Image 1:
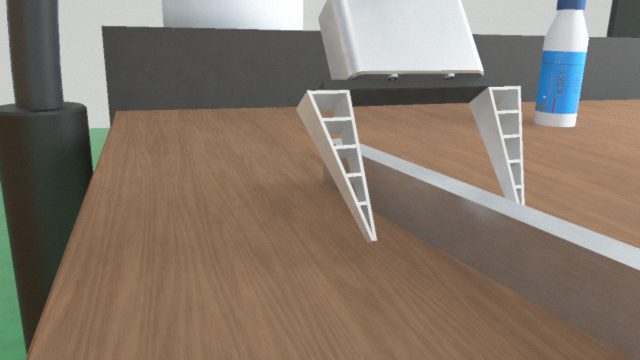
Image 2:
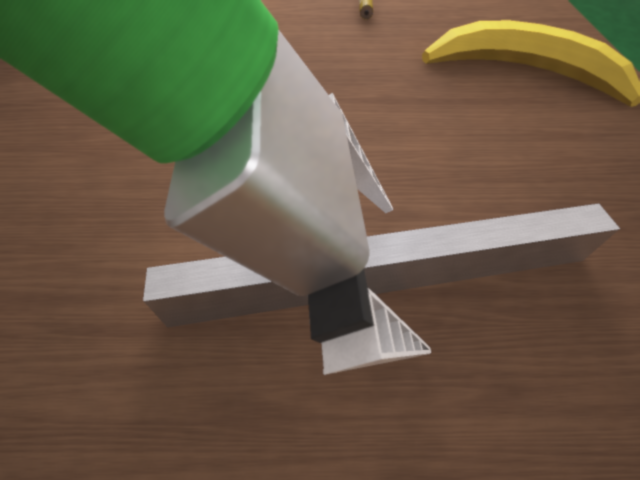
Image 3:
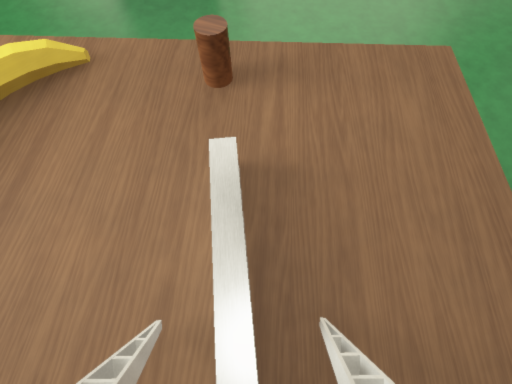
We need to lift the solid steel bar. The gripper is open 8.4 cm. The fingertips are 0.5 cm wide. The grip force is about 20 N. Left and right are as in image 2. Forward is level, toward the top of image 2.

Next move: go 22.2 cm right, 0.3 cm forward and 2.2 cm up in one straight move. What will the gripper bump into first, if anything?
The cylinder
